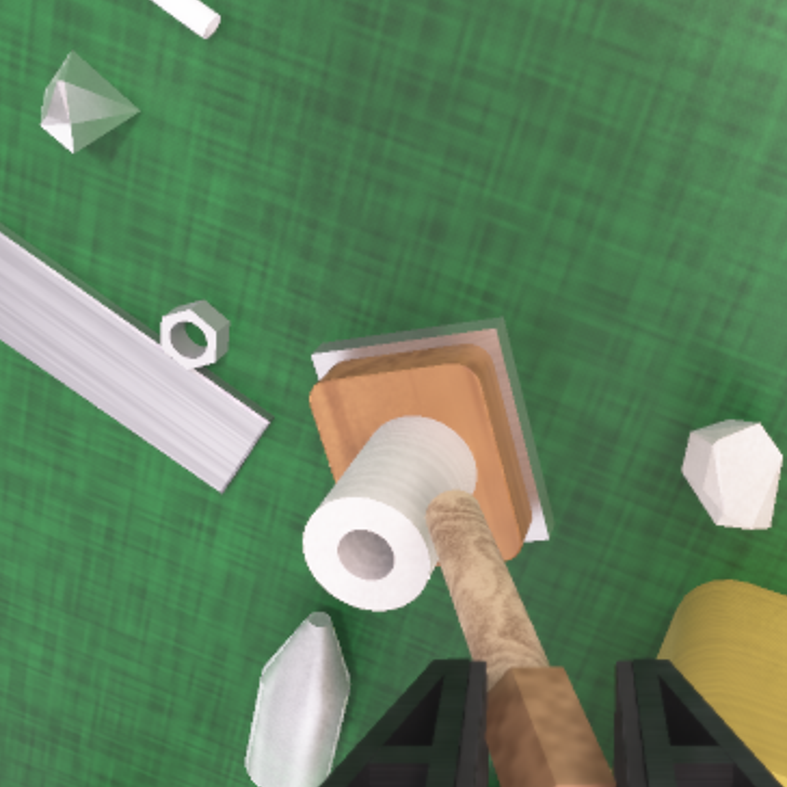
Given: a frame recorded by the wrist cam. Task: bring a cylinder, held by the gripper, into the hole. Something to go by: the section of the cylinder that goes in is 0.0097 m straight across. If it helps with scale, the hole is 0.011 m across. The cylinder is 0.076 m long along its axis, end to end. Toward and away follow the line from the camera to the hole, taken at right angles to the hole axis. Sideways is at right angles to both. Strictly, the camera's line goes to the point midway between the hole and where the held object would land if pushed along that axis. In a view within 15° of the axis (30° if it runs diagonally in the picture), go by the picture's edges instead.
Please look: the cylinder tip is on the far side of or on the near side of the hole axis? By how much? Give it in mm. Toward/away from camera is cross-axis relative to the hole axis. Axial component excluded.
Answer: Near side, 18.9 mm
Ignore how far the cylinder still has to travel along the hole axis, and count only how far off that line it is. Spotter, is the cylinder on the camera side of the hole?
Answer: Yes
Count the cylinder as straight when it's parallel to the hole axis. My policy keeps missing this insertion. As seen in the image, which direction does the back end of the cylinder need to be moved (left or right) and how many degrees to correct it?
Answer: Left, 22 degrees
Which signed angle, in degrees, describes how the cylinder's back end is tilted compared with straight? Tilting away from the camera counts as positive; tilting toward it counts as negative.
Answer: -15°
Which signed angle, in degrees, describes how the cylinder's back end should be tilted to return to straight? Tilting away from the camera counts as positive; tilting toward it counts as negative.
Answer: +15°
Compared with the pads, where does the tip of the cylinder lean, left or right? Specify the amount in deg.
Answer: Left, 15°
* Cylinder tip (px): (452, 514)
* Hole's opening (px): (366, 555)
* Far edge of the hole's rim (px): (354, 575)
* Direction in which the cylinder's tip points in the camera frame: [-0.26, -0.39, 0.88]
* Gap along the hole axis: 2.3 mm
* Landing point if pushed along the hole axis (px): (456, 508)
